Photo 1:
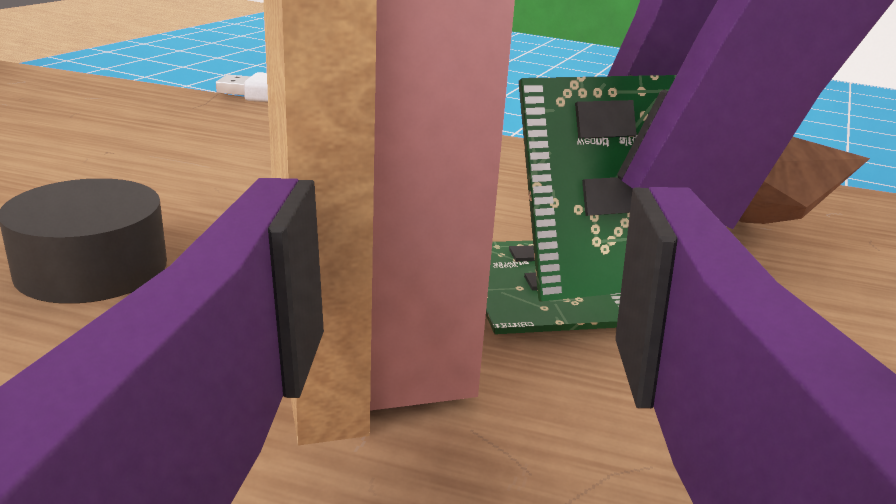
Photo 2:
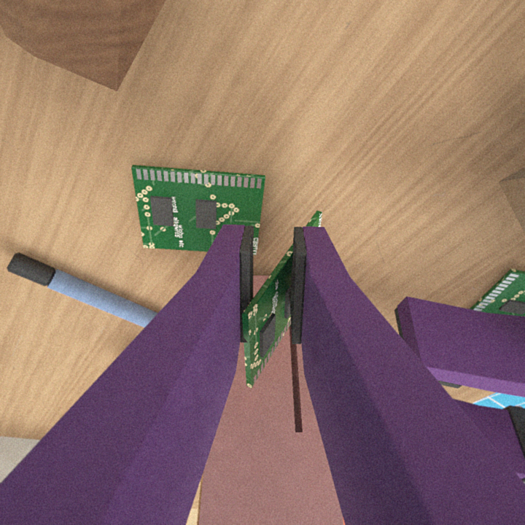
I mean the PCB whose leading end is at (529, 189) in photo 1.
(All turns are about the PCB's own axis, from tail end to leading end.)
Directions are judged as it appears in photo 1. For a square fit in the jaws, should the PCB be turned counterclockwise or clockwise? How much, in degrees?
Clockwise, 27 degrees
